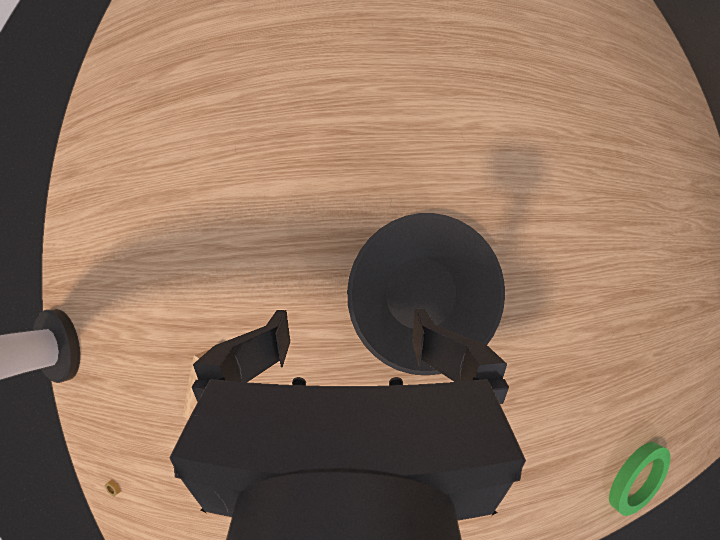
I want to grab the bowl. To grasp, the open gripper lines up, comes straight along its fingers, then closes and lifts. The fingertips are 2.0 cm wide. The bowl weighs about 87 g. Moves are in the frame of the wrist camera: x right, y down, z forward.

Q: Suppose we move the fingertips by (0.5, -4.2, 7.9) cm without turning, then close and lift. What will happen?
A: It swings in the fingers, since they grip too far from its center of mass.

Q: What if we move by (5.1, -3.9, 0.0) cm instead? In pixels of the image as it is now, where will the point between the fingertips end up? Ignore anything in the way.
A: (448, 250)

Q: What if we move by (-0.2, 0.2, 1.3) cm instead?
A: (348, 325)

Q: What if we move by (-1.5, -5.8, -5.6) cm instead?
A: (303, 186)

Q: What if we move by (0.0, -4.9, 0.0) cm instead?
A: (350, 231)

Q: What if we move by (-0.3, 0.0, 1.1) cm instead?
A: (344, 323)

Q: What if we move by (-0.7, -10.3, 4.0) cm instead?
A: (342, 158)

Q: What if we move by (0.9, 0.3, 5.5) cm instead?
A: (365, 316)

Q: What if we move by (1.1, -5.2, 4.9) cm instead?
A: (368, 235)
